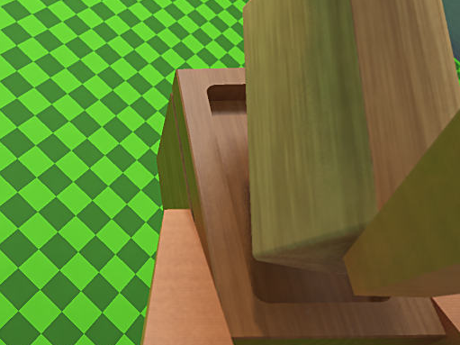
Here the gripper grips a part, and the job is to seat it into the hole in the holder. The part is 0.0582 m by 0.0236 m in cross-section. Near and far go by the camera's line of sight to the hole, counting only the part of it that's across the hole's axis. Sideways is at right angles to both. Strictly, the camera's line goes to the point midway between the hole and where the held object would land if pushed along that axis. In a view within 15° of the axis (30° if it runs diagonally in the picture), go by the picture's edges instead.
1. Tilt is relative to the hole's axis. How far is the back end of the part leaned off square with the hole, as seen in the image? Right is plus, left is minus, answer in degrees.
26°
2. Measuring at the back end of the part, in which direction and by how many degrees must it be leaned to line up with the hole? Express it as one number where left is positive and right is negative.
+26°
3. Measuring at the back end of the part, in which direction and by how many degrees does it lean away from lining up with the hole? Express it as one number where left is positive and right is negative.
-26°
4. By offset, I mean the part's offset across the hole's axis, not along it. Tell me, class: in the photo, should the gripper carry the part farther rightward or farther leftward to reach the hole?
It should carry it farther rightward.
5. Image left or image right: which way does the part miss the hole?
Image left
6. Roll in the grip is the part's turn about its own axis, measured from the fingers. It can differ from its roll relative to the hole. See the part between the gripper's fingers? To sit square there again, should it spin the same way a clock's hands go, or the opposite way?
It should spin the same way as a clock's hands, by 3°.
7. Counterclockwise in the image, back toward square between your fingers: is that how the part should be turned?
No
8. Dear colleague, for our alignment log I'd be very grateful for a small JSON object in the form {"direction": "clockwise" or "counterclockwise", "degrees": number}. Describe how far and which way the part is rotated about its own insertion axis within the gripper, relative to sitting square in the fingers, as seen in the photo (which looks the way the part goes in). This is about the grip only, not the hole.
{"direction": "counterclockwise", "degrees": 3}
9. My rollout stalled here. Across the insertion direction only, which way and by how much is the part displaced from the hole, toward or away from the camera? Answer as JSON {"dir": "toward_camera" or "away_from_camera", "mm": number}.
{"dir": "away_from_camera", "mm": 0.7}
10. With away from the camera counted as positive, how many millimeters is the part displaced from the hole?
0.7 mm
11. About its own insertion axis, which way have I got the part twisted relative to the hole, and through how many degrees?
Clockwise, through 3 degrees.
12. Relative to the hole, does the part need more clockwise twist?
No.
